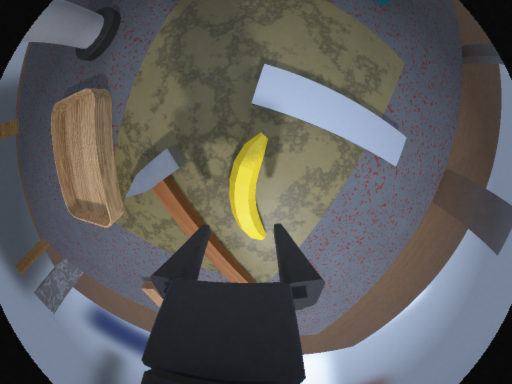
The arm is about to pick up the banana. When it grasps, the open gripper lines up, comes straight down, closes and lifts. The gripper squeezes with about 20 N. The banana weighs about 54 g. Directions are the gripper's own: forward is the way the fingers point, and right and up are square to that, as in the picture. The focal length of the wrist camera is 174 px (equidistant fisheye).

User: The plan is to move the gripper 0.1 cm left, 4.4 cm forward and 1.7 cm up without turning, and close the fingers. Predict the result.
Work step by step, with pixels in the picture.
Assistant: Open fingertips: [215, 195] and [269, 194]
Their height above the table: 1.0 cm
Way in: clear.
The fingers overlap it by 1.5 cm from their tips.
Width at the pads: 2.9 cm
Once gripped, the pads press on it head-on.
Weight: about 54 g
Center of mass: [247, 195], 0.5 cm horizontally from the middle of where it's gripped
The pads can hold that.
Answer: It's held firmly, and lifts cleanly.
